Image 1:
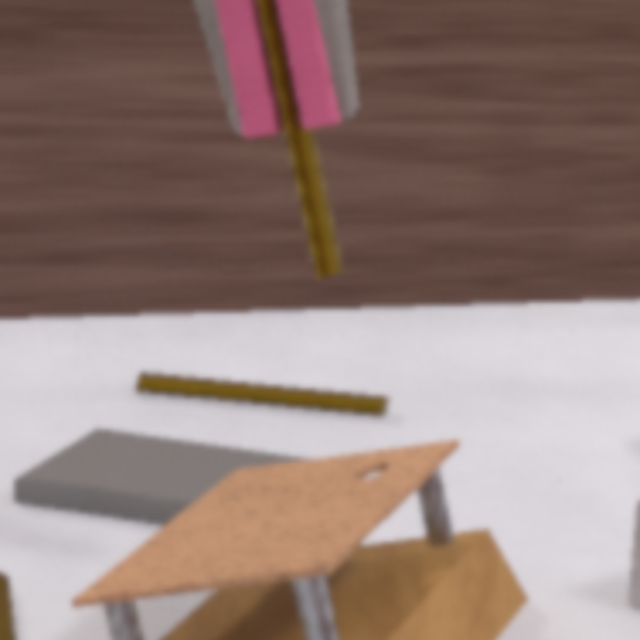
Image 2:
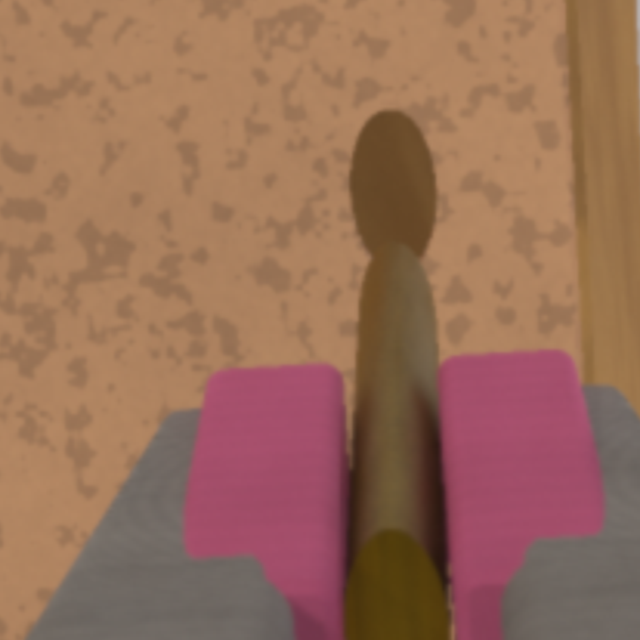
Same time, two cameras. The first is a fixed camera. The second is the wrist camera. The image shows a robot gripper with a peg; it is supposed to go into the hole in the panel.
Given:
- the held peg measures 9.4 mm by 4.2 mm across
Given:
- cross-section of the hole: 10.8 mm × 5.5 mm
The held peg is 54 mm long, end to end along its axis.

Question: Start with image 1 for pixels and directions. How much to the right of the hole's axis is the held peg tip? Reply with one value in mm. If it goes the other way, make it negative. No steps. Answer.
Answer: 0

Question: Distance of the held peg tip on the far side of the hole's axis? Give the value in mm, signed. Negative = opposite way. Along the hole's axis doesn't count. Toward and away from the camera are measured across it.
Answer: -1
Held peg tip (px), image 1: (329, 273)
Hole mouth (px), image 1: (371, 471)
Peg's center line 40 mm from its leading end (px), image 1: (280, 43)
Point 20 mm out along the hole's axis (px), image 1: (348, 361)
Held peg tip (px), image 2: (397, 327)
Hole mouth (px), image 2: (393, 192)
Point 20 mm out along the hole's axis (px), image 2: (394, 257)
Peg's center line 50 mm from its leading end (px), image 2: (397, 612)
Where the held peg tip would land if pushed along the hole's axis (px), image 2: (395, 200)
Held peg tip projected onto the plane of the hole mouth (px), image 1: (371, 471)
